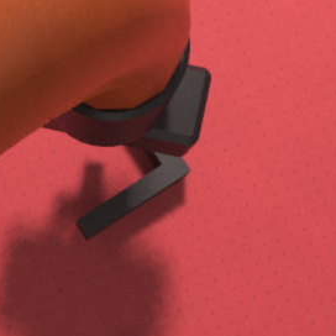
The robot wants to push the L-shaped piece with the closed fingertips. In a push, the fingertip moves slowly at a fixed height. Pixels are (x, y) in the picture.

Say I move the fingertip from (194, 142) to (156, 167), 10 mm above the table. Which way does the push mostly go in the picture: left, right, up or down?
left

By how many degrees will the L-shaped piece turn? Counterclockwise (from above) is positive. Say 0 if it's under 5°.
0
